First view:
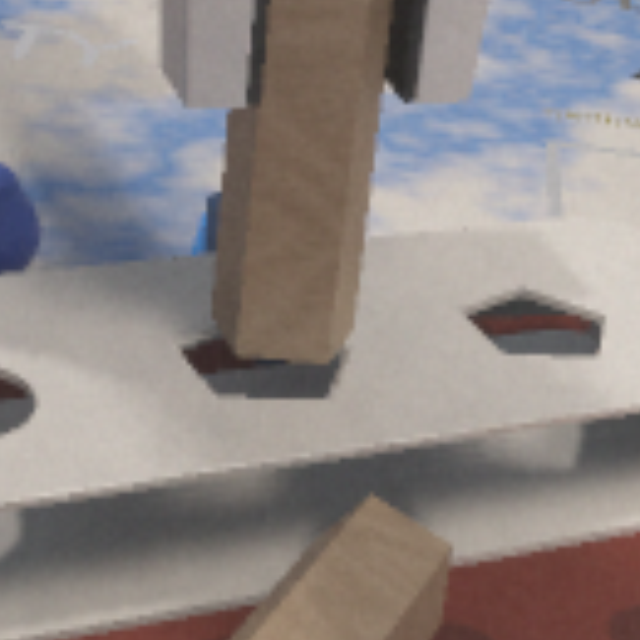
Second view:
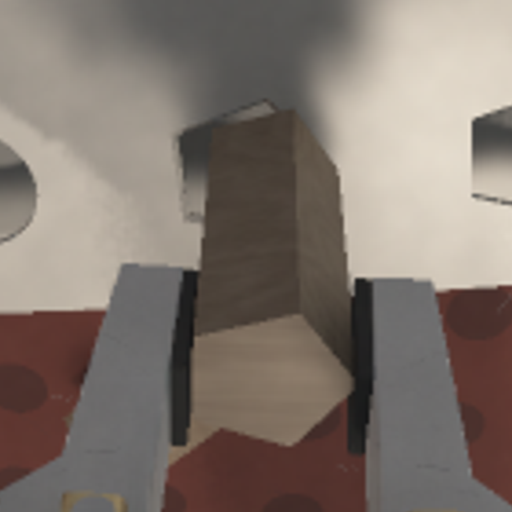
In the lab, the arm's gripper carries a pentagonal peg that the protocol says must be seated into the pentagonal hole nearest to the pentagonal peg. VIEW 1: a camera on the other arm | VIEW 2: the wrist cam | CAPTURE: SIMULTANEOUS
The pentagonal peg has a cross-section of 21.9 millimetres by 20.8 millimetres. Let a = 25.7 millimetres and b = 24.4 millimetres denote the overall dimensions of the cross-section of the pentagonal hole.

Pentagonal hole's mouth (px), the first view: [264, 359]
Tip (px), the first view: [282, 332]
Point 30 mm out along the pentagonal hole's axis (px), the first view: [282, 173]
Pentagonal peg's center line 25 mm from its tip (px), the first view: [298, 177]
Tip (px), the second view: [268, 167]
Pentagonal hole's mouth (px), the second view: [247, 173]
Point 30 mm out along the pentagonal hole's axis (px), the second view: [239, 281]
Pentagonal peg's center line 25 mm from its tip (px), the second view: [267, 251]
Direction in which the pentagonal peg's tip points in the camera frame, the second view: [-0.02, -0.44, 0.90]
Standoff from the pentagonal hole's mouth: 2.6 mm
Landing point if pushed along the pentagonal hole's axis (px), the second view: [268, 158]
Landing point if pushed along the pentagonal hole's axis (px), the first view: [280, 348]
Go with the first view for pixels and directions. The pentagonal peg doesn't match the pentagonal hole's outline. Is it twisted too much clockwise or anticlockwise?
clockwise
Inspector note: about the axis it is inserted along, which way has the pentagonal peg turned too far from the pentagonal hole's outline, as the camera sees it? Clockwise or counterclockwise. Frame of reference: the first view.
clockwise
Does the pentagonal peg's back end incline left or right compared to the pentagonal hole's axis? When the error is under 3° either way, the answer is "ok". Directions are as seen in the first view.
ok
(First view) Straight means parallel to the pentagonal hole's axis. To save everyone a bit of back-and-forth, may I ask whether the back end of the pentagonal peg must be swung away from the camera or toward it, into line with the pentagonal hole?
Toward
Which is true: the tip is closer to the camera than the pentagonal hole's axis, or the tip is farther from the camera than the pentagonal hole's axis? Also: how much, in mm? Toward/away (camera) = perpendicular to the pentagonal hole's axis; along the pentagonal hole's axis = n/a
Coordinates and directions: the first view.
4.1 mm farther
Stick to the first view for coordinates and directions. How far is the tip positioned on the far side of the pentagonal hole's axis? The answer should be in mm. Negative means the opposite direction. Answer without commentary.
4.1
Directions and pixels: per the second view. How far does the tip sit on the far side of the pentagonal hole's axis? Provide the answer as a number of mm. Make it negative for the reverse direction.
-3.1
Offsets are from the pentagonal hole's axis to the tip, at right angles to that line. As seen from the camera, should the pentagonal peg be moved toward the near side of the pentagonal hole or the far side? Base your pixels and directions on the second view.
far
